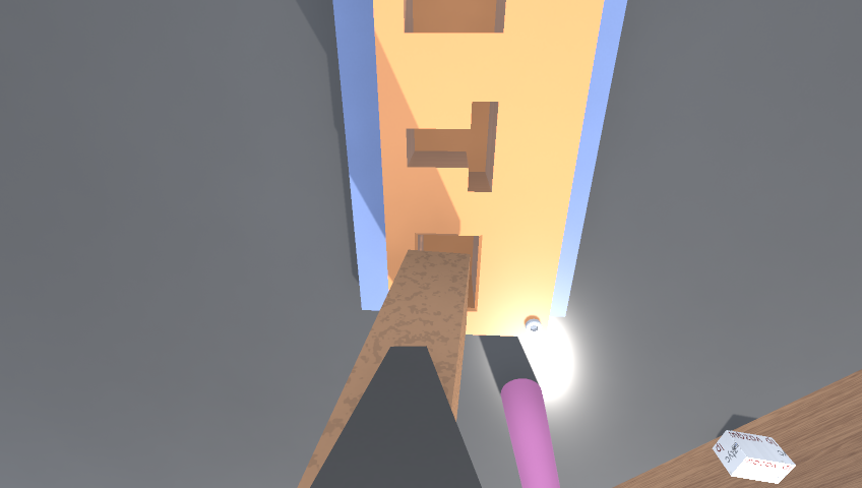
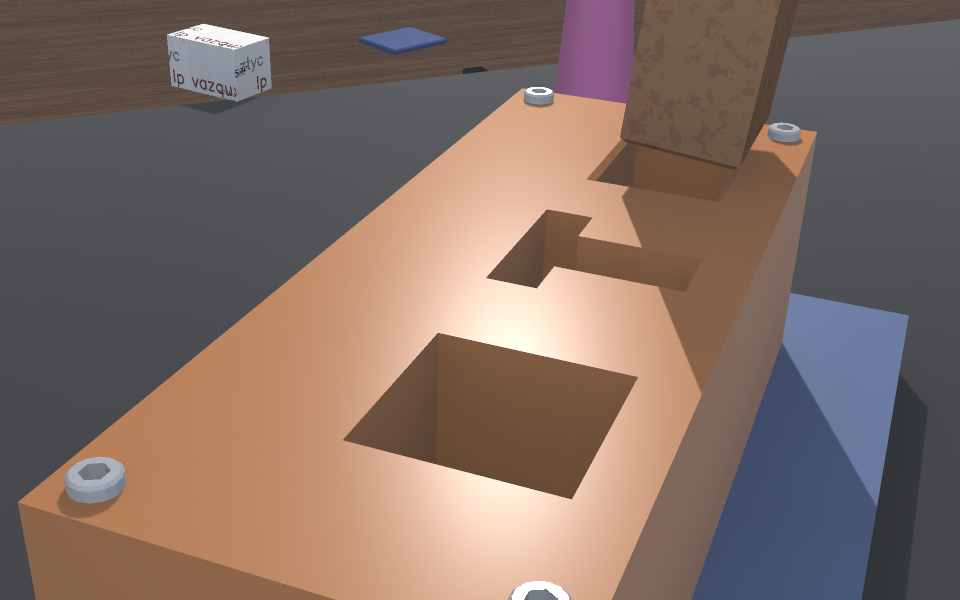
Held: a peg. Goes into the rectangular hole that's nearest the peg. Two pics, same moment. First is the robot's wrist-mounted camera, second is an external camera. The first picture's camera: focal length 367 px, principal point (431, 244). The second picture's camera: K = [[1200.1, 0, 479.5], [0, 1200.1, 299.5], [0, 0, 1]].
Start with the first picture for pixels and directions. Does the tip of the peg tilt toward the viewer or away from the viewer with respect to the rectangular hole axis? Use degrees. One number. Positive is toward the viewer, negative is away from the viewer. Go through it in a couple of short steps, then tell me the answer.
Tip at (438, 287)
20 mm back along its center line: (429, 323)
If it were straight, that would be at (436, 323)
The difference has a component of 0.4 px away from the viewer
At about 2.69 px/mm, that's 0.4 / 2.69 = 0.1 mm
Its tail end leans asin(0.1 / 20) = 0° that way
So: 0

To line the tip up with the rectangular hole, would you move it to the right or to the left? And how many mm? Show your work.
Tip at (438, 287), rectangular hole at (447, 274)
Gap along the axis ≈ 5.0 mm
Pushed straight in, it lands at (439, 280)
Its miss has a component of 7.8 px to the left
Scale that way ≈ 2.78 px/mm
Offset = 7.8 / 2.78 = 2.8 mm
So: Right, 2.8 mm

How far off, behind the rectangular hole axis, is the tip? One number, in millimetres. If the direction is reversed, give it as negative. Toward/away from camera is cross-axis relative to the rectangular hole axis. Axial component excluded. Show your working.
The first picture: tip at (438, 287), rectangular hole at (447, 274)
The second picture: tip at (696, 131), rectangular hole at (674, 159)
Let g be the gap along the axis, d the offset away from the first picture's camera, and s the offset to the right in the first picture
s ≈ -2.8 mm
In the first picture it looks 4.8 mm out along the axis: 0.5 g + 0.87 d + 0.02 s = 4.8
In the second picture it looks 5.4 mm out along the axis: 0.94 g + 0.34 d + 0.08 s = 5.4
Solving: g = 5.0 mm, d = 2.7 mm
So: 2.7

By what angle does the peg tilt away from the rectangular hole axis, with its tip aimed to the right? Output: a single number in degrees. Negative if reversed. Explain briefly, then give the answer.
Tip at (438, 287)
20 mm back along its center line: (429, 323)
If it were straight, that would be at (436, 323)
The difference has a component of 6.5 px to the left
At about 3.33 px/mm, that's 6.5 / 3.33 = 2.0 mm
Its tail end leans asin(2.0 / 20) = 6° that way, so its tip points to the right
So: 6
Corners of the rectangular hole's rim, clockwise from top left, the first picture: (417, 235), (479, 237), (474, 309), (418, 307)
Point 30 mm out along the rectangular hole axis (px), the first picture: (445, 327)
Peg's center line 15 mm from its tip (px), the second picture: (715, 49)
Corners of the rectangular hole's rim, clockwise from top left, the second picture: (638, 125), (748, 142), (715, 199), (593, 178)
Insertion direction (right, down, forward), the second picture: [-0.03, 0.88, 0.47]
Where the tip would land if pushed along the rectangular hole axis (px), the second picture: (693, 157)

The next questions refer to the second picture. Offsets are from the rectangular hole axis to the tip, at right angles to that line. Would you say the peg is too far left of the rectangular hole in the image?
No

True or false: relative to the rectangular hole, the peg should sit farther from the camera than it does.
False

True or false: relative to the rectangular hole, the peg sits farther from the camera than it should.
True
